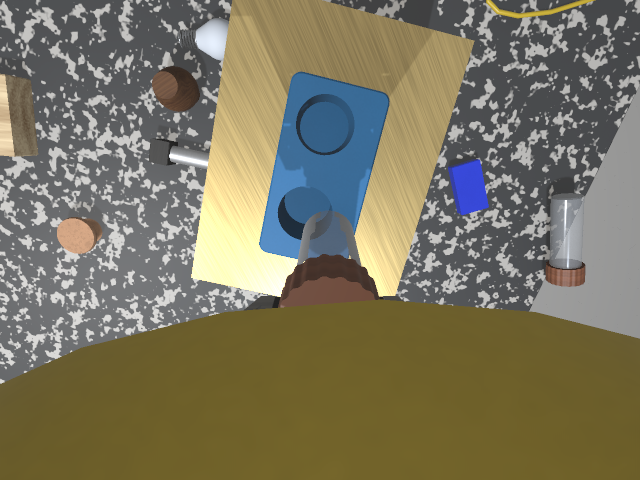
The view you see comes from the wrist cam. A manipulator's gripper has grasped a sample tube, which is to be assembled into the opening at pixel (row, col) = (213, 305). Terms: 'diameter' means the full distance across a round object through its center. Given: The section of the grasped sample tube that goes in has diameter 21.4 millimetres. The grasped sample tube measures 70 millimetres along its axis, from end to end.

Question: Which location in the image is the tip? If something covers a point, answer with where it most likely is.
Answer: (328, 234)

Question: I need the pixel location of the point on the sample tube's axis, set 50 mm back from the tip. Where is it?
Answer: (329, 288)

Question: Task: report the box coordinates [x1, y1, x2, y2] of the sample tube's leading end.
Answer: [305, 212, 350, 255]

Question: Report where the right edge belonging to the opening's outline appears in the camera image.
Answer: (332, 213)

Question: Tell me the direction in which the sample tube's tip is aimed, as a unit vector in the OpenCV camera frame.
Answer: [0.01, -0.33, 0.94]

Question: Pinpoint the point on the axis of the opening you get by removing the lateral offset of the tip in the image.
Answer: (305, 214)

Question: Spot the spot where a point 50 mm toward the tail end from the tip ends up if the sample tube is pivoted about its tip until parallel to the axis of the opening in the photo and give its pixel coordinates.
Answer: (331, 277)

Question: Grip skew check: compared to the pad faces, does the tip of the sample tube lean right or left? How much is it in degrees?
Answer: right, 1°

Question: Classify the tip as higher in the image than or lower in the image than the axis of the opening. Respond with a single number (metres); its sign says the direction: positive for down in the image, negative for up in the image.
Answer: +0.009

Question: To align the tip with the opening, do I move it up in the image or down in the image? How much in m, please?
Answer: up, 0.009 m

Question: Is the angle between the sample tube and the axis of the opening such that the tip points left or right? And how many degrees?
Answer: right, 1°

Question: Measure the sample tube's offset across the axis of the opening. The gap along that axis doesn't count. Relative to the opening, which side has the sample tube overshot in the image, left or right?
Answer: Right

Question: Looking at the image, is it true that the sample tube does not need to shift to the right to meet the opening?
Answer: Yes

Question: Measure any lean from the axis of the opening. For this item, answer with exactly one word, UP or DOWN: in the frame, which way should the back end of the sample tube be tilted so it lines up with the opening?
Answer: UP

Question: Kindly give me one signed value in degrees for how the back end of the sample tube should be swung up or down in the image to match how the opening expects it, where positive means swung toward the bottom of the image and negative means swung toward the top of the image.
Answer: -4°
